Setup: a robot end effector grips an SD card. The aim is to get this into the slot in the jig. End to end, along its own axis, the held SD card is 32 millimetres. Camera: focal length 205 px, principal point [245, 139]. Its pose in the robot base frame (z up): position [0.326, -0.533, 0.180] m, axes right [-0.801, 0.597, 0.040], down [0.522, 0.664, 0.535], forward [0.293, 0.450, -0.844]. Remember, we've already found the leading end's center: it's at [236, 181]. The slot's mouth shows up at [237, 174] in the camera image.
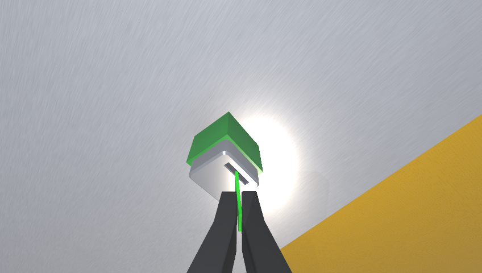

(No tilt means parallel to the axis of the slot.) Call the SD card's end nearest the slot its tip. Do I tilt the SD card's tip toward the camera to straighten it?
No.
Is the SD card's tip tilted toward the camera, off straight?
Yes.
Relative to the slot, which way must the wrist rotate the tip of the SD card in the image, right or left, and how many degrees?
Right, 4 degrees
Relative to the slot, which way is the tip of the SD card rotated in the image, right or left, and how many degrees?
Left, 4 degrees
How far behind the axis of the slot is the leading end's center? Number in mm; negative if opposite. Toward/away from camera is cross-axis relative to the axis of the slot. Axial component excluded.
-1
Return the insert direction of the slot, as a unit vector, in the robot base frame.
[0.00, 0.00, -1.00]
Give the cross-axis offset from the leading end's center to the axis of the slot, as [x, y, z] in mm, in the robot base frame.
[0.1, 0.9, 0.0]
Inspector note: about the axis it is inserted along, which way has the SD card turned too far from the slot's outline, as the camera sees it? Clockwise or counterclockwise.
clockwise
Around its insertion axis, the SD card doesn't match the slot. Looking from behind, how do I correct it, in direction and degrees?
Counter-clockwise by 38°
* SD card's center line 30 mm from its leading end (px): [239, 220]
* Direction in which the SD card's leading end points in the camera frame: [-0.10, -0.68, 0.72]
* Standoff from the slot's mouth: 9 mm
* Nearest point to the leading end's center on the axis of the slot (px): [237, 182]
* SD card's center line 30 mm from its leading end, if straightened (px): [236, 215]
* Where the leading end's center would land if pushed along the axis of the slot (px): [236, 173]
